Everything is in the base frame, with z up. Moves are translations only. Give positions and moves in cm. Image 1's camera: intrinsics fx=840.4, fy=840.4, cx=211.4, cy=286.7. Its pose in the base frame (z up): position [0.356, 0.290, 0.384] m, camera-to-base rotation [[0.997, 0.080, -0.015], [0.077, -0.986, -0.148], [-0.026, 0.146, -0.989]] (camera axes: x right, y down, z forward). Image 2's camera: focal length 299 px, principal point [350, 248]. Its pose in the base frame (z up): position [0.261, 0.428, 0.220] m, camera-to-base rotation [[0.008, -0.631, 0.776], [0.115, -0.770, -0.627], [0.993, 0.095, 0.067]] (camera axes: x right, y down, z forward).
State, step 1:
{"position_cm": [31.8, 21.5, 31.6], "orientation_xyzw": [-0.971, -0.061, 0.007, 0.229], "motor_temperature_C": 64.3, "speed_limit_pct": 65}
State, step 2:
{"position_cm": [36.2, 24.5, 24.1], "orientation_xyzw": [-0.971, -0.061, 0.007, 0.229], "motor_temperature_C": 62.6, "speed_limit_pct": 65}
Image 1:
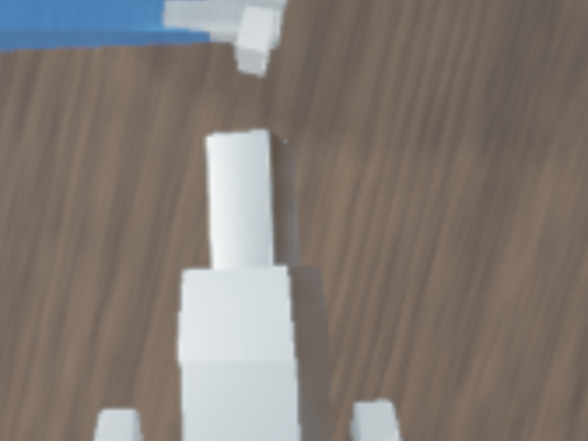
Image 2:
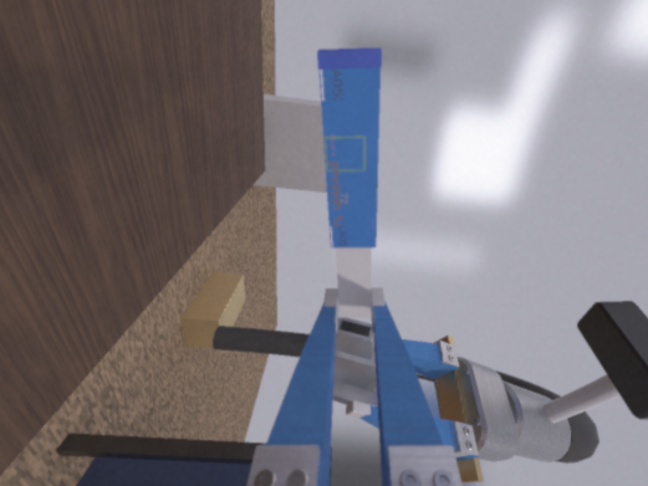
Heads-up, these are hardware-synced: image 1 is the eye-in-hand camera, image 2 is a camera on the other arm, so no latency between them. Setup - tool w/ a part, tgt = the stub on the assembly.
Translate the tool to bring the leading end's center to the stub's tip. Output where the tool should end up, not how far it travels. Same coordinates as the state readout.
[36.1, 25.8, 23.9]
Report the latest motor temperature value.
62.6 C
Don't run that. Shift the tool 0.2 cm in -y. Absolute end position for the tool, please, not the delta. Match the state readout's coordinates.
[36.2, 24.3, 24.1]
